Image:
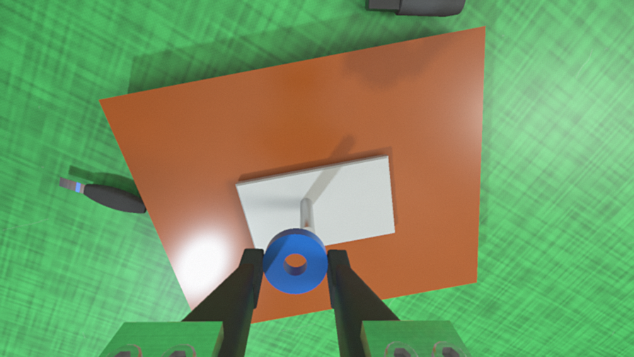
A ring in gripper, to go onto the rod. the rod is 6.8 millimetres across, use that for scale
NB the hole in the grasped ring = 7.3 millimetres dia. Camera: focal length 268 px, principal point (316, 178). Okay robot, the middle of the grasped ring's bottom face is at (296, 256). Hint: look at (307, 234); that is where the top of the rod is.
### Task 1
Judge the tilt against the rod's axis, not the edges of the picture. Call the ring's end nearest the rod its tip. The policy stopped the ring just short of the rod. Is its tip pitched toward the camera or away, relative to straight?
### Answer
Its tip is pitched away from the camera.
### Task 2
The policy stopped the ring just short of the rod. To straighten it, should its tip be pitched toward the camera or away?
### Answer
Its tip should be pitched toward the camera.
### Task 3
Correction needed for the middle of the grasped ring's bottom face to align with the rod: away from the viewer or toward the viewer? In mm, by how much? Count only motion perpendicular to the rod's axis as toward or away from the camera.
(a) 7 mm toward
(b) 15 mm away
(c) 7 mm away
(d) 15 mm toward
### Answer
c
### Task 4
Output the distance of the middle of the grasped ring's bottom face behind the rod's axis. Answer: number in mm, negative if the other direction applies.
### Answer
-7
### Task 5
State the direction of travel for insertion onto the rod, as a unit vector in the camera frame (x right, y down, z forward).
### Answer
[-0.05, -0.34, 0.94]
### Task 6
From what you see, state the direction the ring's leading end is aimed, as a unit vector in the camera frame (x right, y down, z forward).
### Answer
[-0.03, -0.19, 0.98]
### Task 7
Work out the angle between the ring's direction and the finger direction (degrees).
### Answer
9
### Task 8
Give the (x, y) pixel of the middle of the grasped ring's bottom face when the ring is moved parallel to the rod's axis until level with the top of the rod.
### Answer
(297, 218)
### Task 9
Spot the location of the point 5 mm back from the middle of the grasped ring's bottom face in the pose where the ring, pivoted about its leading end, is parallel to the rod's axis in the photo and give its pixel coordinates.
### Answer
(295, 266)
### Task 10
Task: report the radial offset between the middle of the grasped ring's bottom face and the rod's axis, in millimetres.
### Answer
8
